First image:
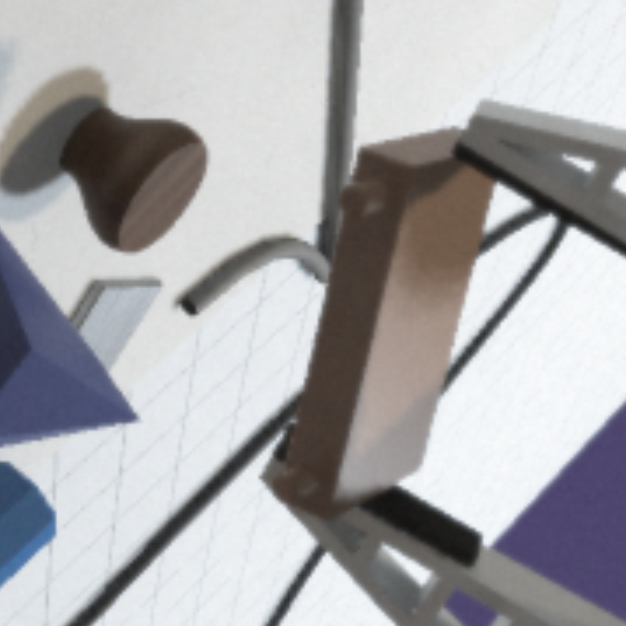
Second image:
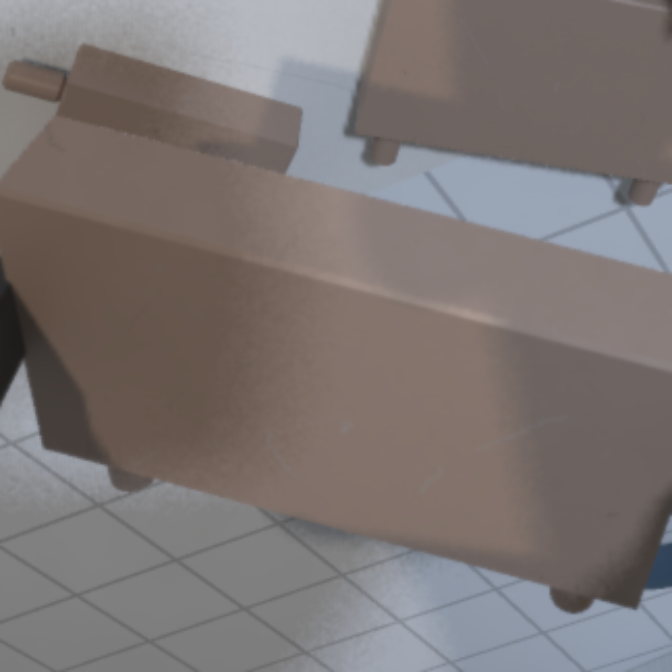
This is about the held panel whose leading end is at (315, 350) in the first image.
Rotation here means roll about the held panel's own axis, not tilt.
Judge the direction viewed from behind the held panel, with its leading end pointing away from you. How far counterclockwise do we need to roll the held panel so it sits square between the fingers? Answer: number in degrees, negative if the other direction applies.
17

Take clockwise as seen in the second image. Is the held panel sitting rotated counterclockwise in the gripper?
no

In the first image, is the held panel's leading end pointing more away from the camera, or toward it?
toward

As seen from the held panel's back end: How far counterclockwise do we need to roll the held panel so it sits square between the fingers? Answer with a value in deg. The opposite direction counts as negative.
17
